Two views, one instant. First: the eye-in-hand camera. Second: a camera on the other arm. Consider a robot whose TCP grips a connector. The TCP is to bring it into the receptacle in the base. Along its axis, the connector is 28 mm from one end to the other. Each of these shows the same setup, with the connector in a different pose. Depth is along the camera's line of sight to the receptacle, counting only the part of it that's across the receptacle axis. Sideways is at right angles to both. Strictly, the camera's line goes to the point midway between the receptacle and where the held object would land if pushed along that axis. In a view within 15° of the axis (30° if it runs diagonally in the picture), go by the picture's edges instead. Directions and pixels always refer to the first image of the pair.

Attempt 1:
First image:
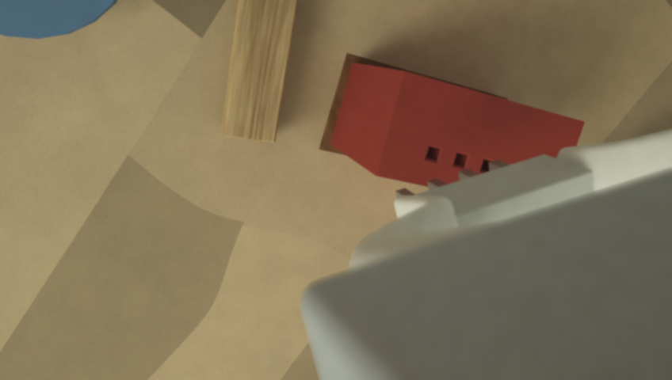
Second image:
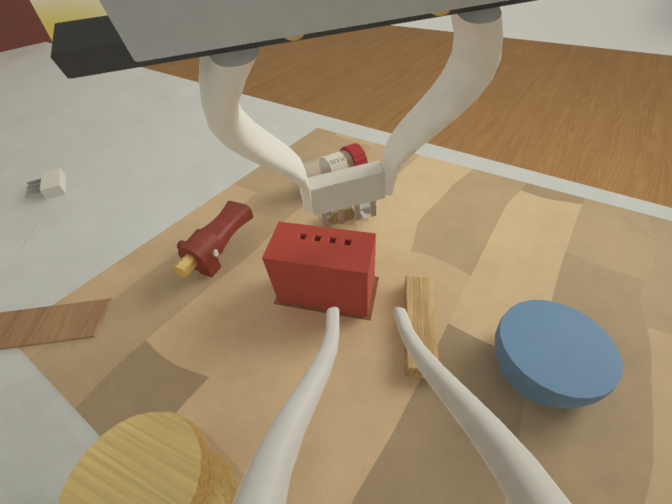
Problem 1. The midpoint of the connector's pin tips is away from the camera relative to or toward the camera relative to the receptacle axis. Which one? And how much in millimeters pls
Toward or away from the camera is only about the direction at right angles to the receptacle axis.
Toward, 11.9 mm

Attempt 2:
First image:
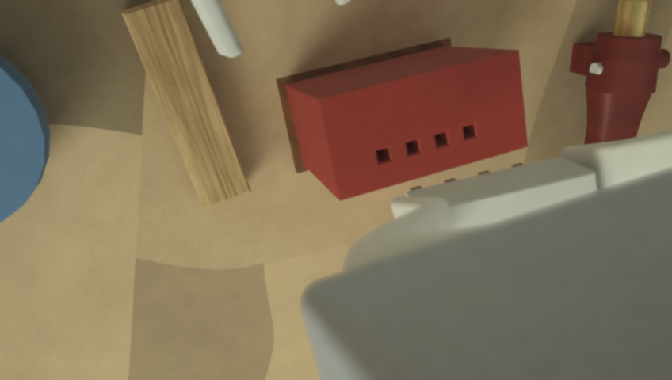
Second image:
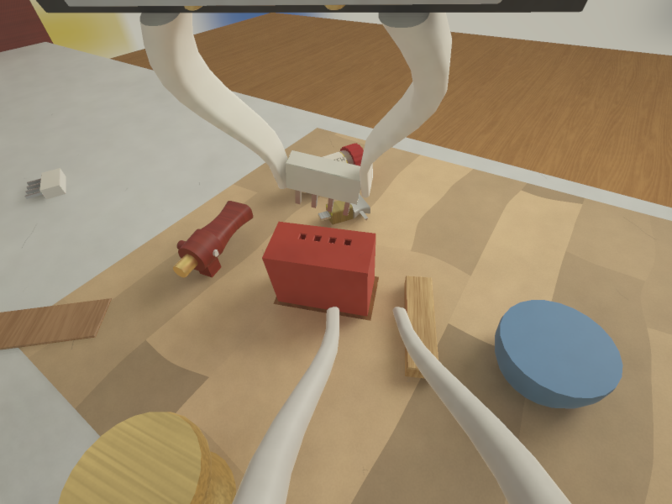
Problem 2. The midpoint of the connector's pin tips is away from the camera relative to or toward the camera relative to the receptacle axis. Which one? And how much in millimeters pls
Away, 4.9 mm

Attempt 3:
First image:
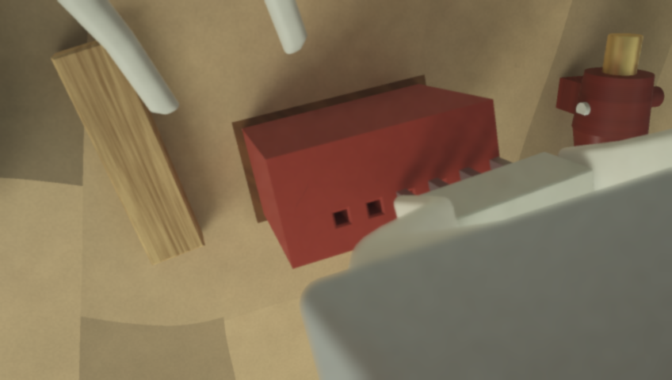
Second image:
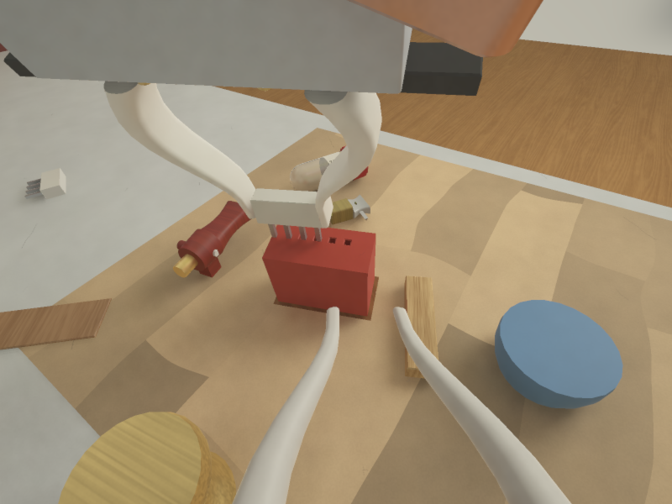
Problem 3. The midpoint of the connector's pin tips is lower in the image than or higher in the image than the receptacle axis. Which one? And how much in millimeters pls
Higher, 5.1 mm
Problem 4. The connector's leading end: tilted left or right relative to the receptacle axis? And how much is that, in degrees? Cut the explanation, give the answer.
Left, 2°

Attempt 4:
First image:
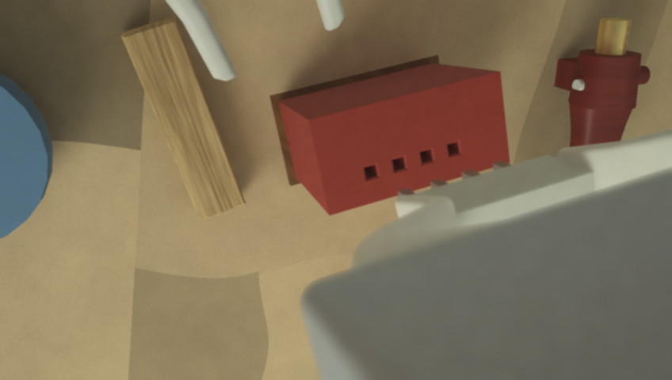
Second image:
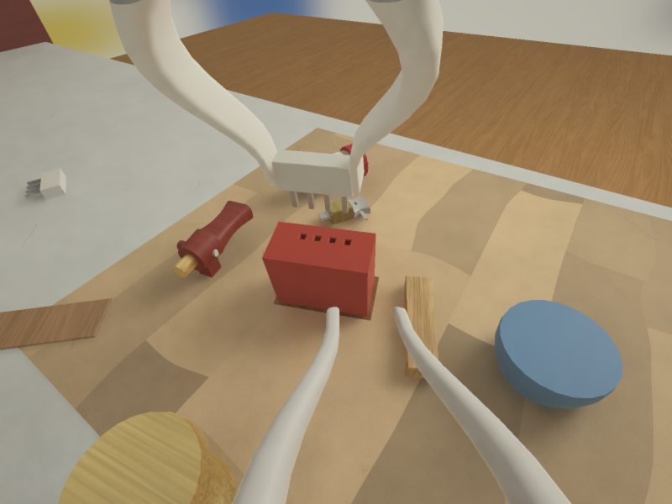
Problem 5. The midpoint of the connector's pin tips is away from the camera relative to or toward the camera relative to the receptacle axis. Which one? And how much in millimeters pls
0.0 mm
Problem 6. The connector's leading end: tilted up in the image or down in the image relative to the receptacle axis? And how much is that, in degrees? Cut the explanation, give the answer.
0°
